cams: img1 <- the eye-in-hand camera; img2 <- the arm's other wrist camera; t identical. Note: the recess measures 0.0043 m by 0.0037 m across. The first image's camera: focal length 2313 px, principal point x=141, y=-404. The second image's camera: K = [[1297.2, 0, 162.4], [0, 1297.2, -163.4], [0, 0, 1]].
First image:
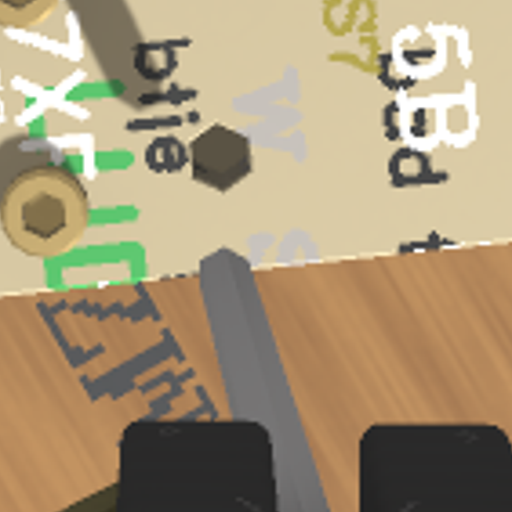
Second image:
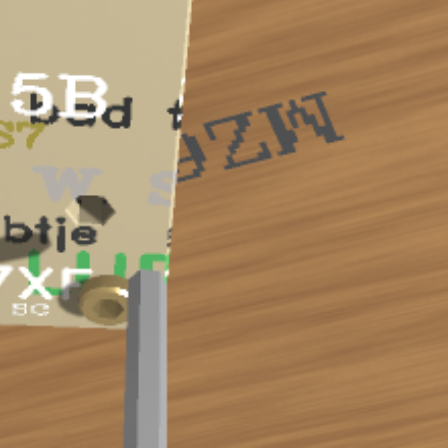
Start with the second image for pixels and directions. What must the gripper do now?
Swing the held bit's back end 4° away from the viewer, pivoting on its leading end. Turn it 7° anticlockwise, as seen from its back end. Move the held bit 5.3 mm to the left and 0.5 mm toward the viewer. Then guide it straight in.
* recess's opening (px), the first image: x=219, y=156
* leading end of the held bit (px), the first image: x=224, y=272
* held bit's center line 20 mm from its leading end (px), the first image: x=255, y=384
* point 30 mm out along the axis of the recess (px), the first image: x=229, y=305
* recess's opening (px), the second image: x=90, y=211
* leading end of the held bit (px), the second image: x=147, y=280
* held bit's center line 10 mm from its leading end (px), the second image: x=146, y=377
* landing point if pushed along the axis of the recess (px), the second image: x=148, y=216
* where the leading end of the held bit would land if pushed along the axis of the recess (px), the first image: x=221, y=239
